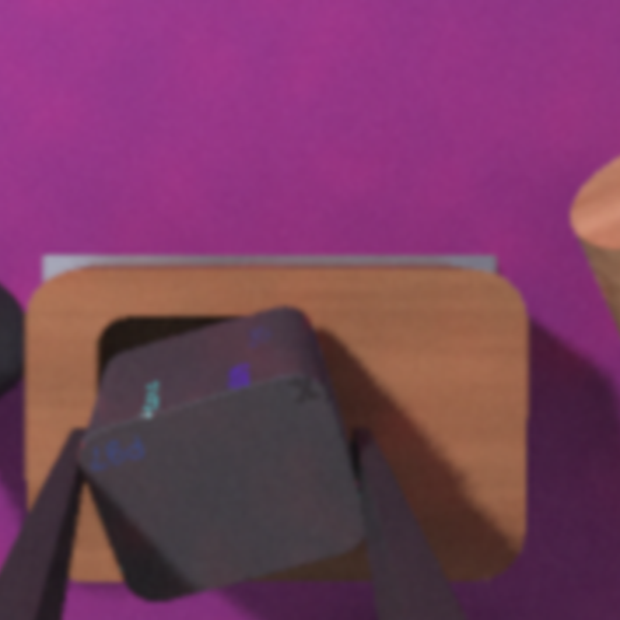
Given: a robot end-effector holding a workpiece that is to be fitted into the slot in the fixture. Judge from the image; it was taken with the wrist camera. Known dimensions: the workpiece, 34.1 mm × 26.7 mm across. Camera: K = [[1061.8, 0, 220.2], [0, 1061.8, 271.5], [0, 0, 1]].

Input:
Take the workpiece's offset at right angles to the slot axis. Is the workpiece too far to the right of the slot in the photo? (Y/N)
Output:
Y
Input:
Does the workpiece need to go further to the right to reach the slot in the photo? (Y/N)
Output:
N
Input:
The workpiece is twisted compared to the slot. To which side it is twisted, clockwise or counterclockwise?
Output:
Counterclockwise
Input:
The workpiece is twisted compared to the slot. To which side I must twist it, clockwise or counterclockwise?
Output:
Clockwise
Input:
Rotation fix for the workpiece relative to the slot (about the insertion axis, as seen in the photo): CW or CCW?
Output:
CW
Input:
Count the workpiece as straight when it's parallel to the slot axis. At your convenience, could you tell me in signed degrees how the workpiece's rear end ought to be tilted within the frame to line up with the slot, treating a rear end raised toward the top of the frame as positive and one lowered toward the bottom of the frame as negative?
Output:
+13°
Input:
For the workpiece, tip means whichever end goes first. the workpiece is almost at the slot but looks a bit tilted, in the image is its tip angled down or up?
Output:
its tip is angled up.
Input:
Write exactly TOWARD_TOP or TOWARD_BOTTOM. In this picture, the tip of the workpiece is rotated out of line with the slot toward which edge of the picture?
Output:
TOWARD_TOP
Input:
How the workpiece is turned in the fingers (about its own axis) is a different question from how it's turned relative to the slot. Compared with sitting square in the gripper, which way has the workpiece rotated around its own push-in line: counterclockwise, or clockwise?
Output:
It has rotated counterclockwise, by 18 degrees.
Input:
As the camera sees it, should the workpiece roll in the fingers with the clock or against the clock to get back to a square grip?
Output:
with the clock
